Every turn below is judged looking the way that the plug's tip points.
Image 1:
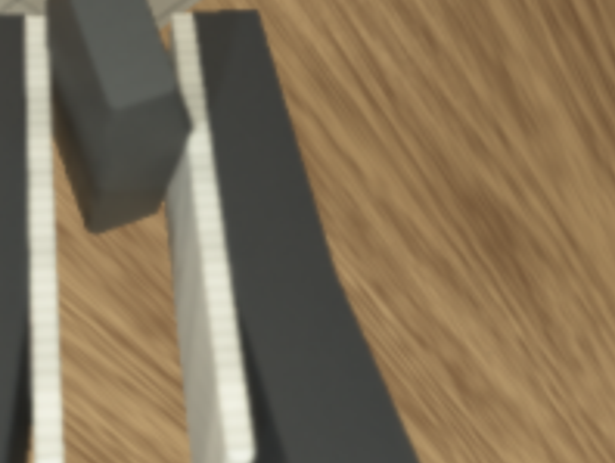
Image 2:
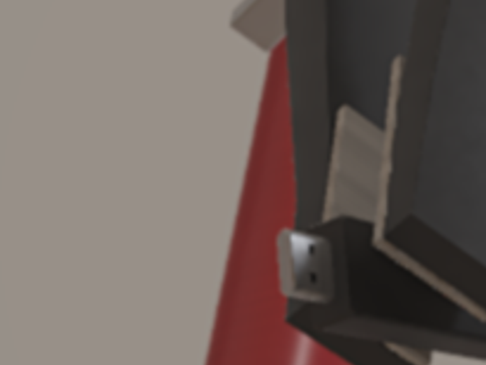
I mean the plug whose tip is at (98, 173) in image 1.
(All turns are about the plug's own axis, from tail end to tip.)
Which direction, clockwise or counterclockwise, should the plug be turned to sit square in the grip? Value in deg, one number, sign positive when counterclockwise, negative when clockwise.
-17
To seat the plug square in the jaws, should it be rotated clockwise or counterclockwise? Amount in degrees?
Clockwise, 17 degrees
